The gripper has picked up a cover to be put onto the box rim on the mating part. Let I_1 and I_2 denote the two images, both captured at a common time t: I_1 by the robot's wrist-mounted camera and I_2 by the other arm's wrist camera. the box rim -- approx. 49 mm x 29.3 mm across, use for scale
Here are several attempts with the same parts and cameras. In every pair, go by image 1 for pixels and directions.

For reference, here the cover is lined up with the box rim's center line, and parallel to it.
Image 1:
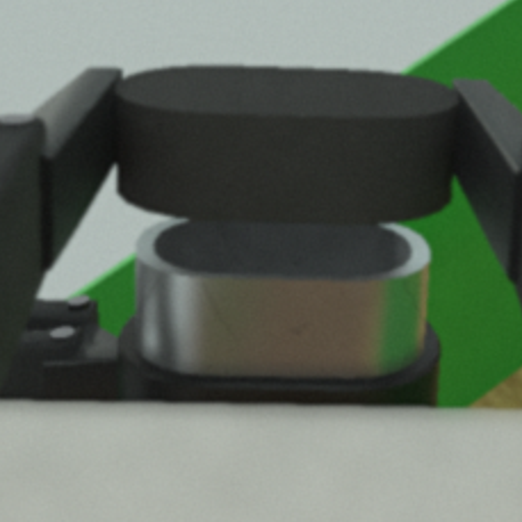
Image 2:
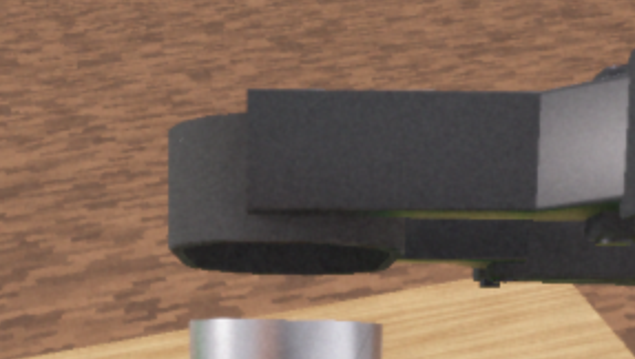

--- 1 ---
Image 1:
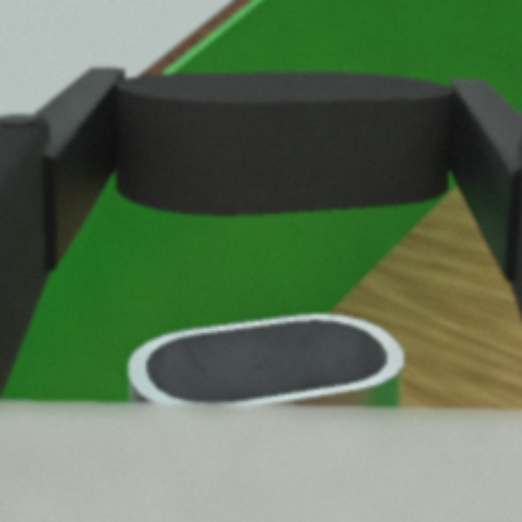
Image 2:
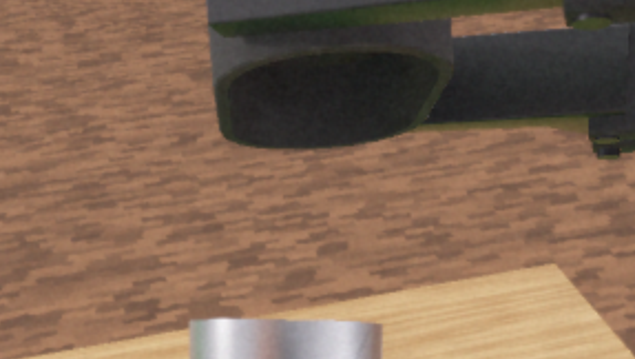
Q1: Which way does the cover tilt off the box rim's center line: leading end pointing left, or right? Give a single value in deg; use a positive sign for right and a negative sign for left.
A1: 0
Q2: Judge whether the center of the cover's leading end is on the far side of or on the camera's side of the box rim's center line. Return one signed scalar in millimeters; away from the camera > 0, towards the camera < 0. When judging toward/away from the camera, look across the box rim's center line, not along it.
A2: -6.0
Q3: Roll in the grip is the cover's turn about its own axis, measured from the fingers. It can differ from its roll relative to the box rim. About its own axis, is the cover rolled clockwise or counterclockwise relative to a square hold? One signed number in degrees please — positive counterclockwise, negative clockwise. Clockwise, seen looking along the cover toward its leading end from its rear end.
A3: 21
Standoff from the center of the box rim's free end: 34.2 mm

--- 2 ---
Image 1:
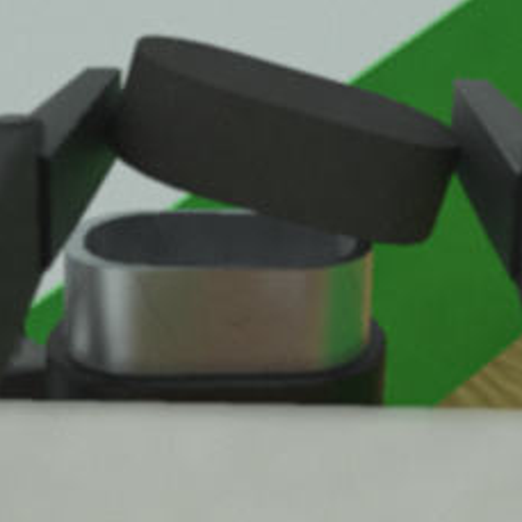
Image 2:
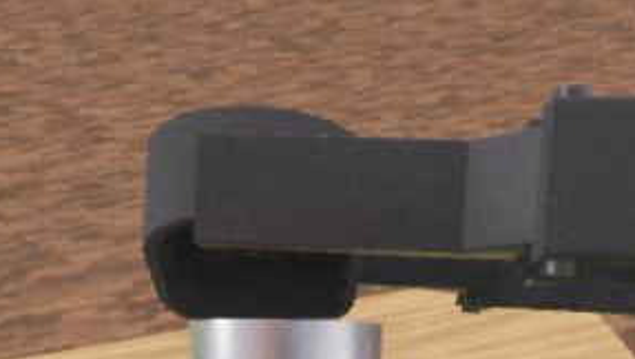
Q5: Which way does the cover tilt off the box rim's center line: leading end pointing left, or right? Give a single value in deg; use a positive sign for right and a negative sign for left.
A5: -16
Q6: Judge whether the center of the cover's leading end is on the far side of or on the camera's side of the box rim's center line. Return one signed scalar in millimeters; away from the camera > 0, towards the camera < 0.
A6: 5.6
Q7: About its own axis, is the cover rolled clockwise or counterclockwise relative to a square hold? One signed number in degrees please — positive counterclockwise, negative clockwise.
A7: 5
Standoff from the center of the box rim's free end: 7.5 mm

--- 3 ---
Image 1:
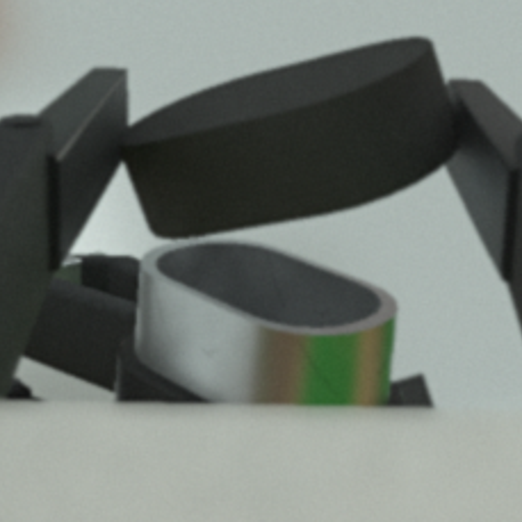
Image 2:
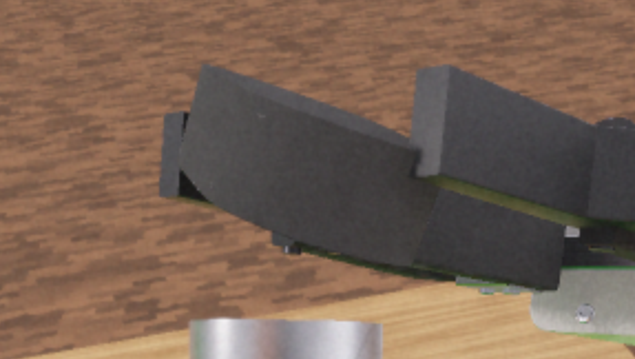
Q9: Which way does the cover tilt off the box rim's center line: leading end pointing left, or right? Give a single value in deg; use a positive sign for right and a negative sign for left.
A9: 24
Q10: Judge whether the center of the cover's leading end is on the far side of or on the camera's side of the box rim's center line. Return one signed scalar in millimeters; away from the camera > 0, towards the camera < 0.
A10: -5.0
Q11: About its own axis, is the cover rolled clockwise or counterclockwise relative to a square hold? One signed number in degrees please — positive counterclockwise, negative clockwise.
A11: -25
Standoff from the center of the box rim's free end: 19.3 mm
